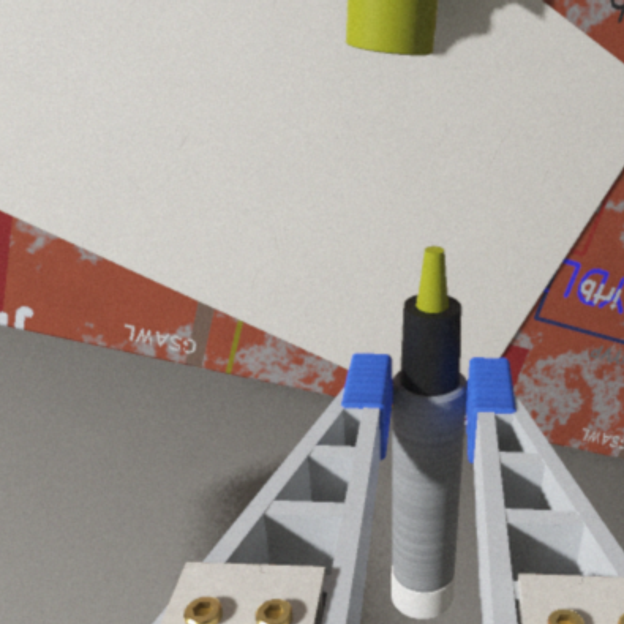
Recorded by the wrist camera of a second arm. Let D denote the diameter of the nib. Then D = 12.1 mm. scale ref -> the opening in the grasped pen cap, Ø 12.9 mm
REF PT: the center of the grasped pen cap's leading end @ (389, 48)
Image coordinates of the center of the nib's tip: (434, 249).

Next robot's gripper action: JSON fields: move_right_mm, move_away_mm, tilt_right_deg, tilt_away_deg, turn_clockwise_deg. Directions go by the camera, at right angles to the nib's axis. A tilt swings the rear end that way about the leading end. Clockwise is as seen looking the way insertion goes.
{"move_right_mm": 8.6, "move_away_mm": -23.8, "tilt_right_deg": -5, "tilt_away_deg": -2, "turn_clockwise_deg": 0}
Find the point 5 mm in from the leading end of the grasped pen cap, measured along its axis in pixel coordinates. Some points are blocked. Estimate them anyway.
(391, 17)
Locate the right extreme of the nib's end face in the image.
(444, 249)
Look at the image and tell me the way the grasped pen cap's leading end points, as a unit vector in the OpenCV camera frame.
[-0.11, 0.84, 0.53]
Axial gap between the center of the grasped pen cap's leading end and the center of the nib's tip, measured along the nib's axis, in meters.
0.029 m
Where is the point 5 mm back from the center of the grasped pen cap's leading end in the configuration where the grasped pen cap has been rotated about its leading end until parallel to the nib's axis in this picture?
(389, 17)
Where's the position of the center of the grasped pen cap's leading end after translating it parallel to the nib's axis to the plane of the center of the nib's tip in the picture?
(389, 205)
